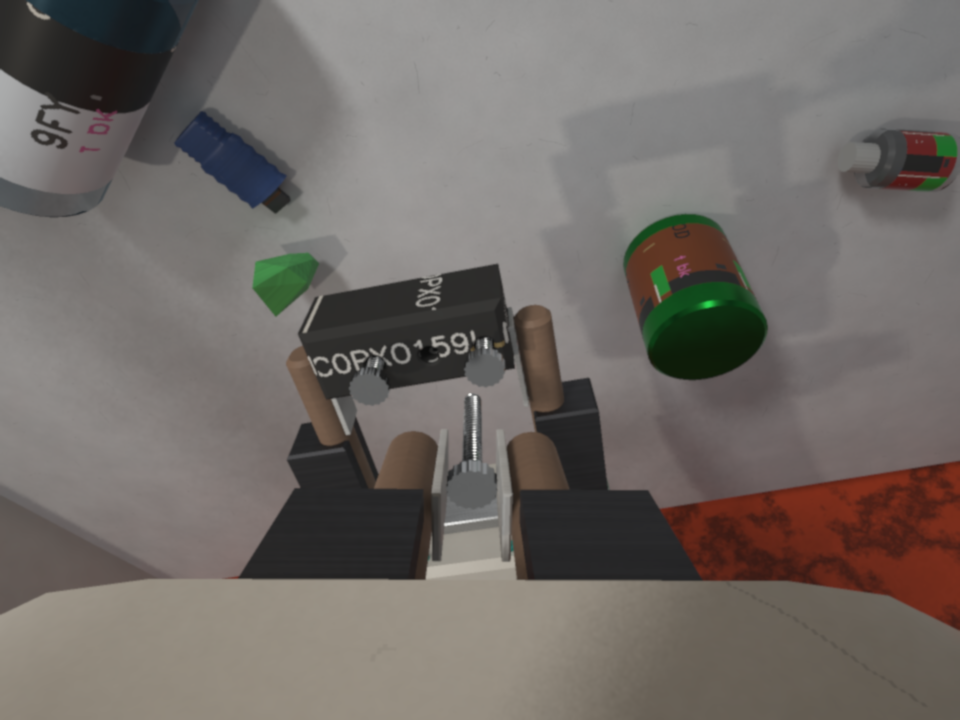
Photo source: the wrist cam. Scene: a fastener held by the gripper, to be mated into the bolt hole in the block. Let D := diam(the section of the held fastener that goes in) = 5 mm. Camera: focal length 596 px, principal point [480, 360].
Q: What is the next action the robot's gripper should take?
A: Swing the fastener's back end 2 deg away from the camera, pivoting on its tip. Move the fastener 0.014 m left and 0.002 m away from the camera. Then push it straight in.
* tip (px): [472, 400]
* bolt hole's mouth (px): [429, 355]
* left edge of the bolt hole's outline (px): [418, 355]
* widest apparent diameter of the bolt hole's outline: 21 px
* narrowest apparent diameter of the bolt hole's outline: 17 px
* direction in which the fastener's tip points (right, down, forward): [0.00, -0.52, 0.85]
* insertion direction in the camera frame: [0.00, -0.56, 0.83]
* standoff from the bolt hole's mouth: 0.024 m
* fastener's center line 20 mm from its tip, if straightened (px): [472, 449]
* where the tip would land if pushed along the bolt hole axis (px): [473, 352]
